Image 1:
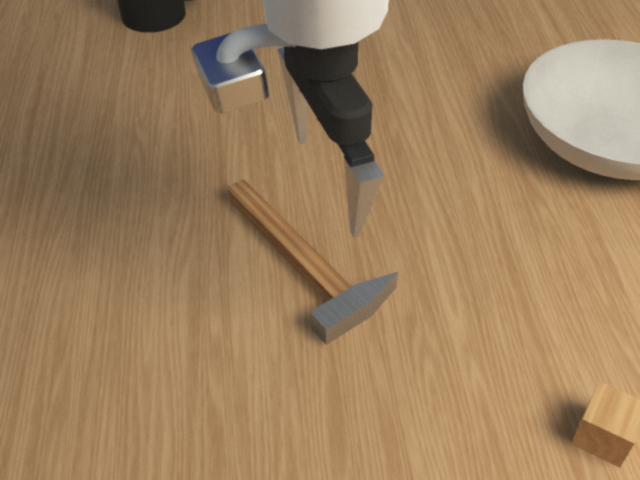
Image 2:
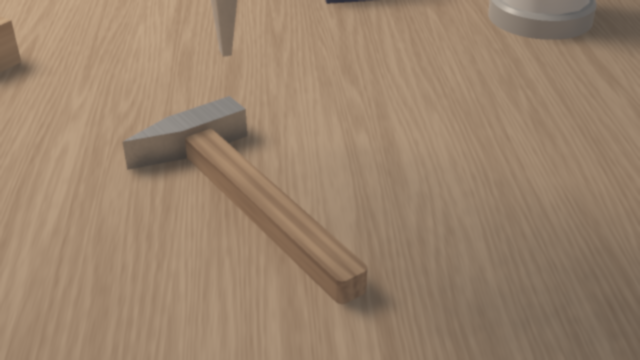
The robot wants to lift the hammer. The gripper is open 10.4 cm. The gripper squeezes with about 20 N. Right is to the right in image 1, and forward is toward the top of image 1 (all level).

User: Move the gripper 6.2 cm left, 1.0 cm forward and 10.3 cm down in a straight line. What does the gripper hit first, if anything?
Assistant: Nothing
